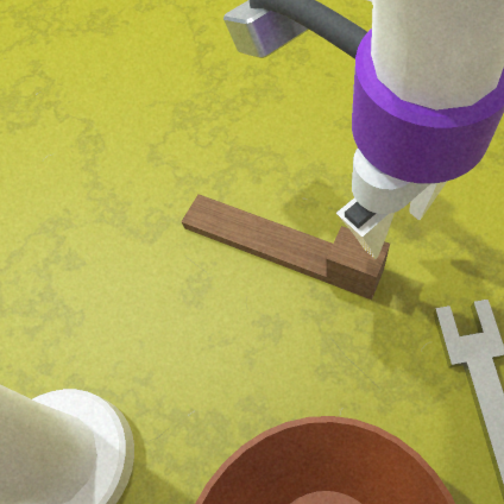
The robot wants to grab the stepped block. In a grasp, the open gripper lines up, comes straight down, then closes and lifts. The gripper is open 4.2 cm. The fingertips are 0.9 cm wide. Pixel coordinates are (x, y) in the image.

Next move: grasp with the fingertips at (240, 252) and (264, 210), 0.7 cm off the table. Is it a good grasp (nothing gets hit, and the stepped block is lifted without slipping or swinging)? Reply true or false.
true
